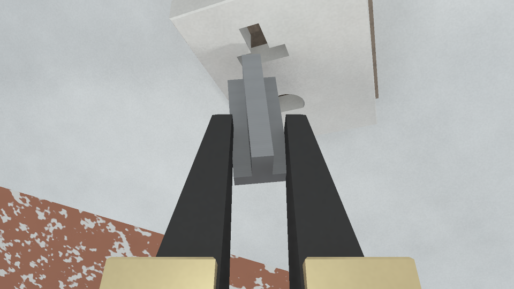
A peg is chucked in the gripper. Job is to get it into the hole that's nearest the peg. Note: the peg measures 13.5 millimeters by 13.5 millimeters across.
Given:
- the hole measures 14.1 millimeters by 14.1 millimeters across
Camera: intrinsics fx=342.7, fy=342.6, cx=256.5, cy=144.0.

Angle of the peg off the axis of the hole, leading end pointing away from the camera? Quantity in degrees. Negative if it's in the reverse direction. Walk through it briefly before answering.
Leading end at x=251, y=72
30 mm back along its center line: x=262, y=169
If it were straight, that would be at x=253, y=171
The difference has a component of 2.1 px nearer to the camera
At about 1.79 px/mm, that's 2.1 / 1.79 = 1.2 mm
Its tail end leans asin(1.2 / 30) = 2° that way, so its leading end points further from the camera
So: 2
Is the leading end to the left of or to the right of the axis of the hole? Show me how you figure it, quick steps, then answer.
Leading end at x=251, y=72, hole at x=257, y=45
Gap along the axis ≈ 5.4 mm
Pushed straight in, it lands at x=251, y=57
Its miss has a component of 7.0 px to the left
Scale that way ≈ 3.6 px/mm
Offset = 7.0 / 3.6 = 1.9 mm
So: Left
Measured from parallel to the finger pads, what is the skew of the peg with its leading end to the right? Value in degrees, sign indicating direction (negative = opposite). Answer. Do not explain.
-5
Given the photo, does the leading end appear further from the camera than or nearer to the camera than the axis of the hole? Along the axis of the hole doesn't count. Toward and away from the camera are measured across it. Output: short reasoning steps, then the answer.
Leading end at x=251, y=72, hole at x=257, y=45
Gap along the axis ≈ 5.4 mm
Pushed straight in, it lands at x=251, y=57
Its miss has a component of 12.2 px further from the camera
Scale that way ≈ 2.59 px/mm
Offset = 12.2 / 2.59 = 4.7 mm
So: Further
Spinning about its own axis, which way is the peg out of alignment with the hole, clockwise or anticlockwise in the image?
It's out clockwise.
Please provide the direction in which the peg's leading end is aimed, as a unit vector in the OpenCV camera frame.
[-0.09, -0.85, 0.51]
